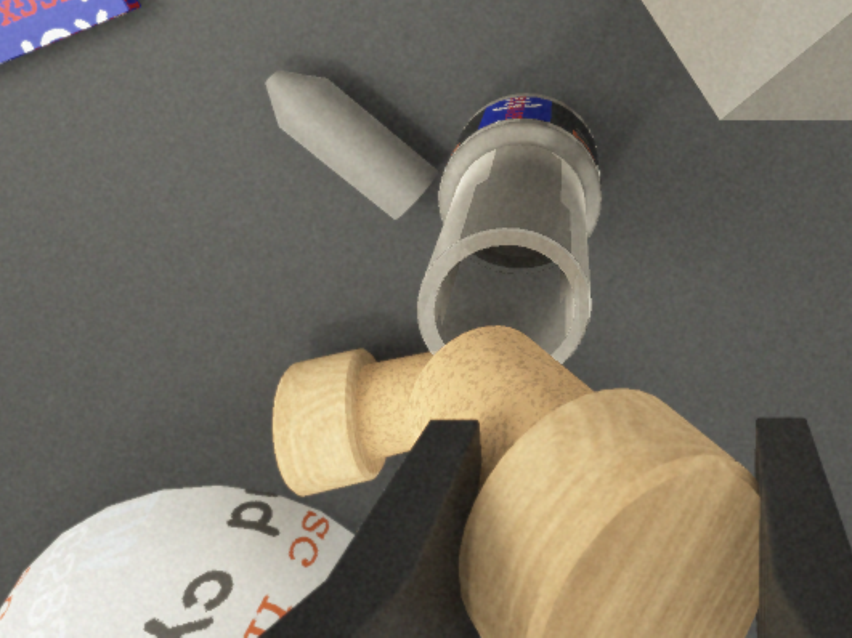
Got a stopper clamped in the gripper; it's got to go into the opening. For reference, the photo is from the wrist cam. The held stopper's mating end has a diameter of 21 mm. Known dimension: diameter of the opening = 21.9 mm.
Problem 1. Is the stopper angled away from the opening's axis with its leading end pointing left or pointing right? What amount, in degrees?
Left, 27°
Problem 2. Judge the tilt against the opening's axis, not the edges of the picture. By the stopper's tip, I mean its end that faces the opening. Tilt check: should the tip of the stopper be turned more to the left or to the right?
right
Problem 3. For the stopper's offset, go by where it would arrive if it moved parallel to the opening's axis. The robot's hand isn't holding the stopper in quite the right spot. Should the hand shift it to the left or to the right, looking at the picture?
It should shift it to the right.
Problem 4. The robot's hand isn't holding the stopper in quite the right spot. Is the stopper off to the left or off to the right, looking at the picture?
It's off to the left.
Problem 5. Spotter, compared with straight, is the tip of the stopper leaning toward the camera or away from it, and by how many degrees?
Away from the camera, 7°
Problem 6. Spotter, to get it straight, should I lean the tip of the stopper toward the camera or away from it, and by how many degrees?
Toward the camera, 7°
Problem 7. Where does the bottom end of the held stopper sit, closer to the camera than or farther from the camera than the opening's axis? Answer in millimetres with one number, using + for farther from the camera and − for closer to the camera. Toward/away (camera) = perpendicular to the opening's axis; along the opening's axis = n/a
+4.6
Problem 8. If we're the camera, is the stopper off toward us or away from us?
away from us
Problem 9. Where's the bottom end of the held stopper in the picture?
(478, 394)
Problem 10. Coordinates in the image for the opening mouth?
(505, 309)
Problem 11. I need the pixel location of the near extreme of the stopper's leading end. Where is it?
(486, 326)
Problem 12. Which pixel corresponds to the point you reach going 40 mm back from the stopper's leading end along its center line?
(630, 568)
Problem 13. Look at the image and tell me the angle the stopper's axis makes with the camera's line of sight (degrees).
36°
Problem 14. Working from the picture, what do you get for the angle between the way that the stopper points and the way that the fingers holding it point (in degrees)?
37°
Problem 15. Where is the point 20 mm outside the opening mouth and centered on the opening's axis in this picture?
(495, 379)
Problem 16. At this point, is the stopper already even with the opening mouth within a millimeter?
No
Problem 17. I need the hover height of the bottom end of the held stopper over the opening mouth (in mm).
16.6 mm
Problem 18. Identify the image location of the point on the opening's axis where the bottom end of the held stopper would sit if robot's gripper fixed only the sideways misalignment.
(497, 365)
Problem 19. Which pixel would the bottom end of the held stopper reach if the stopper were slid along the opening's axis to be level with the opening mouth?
(489, 335)
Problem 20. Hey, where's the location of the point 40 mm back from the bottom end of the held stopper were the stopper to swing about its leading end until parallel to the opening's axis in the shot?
(437, 636)
